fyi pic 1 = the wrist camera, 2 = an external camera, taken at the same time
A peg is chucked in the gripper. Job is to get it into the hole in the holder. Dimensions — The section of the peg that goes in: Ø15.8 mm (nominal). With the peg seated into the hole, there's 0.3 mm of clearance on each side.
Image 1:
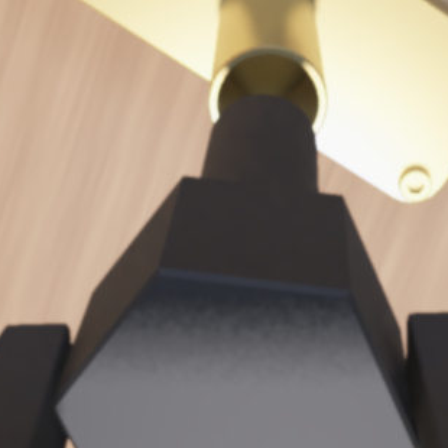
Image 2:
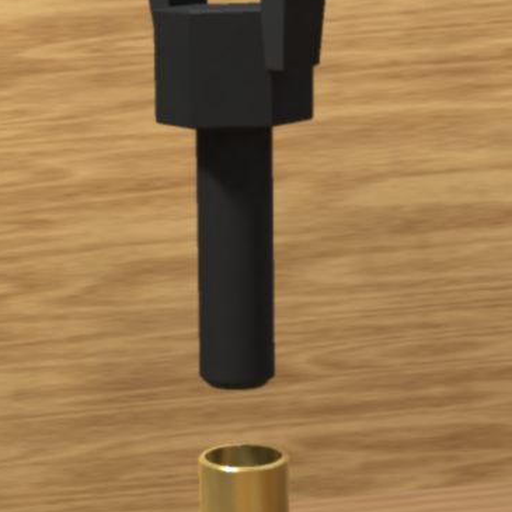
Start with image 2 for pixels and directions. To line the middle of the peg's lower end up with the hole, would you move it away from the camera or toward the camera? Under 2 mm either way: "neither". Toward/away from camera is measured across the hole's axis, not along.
neither

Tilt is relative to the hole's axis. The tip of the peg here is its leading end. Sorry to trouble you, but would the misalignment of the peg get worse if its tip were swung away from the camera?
No

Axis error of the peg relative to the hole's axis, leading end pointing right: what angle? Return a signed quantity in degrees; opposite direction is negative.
-1
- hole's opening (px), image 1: (268, 103)
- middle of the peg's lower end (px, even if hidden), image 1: (263, 142)
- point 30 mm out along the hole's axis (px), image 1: (268, 173)
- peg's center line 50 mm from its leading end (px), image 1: (249, 285)
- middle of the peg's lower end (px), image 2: (237, 384)
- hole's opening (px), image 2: (243, 456)
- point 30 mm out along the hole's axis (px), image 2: (240, 319)
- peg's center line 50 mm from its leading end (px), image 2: (234, 149)
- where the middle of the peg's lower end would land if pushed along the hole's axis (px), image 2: (238, 455)
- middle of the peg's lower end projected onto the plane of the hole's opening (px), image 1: (263, 107)
